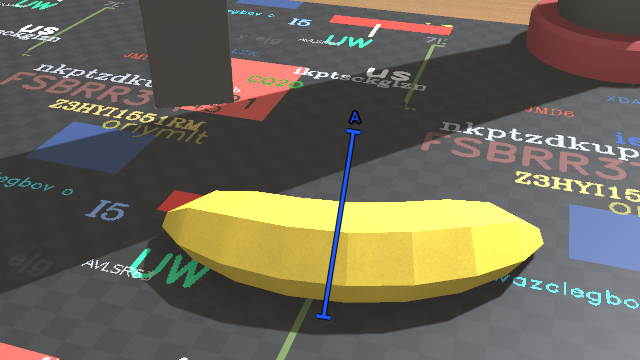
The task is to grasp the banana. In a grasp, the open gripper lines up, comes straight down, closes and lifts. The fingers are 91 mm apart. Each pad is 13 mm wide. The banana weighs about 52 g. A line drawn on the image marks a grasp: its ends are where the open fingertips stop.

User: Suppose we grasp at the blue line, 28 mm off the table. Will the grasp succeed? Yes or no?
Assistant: No
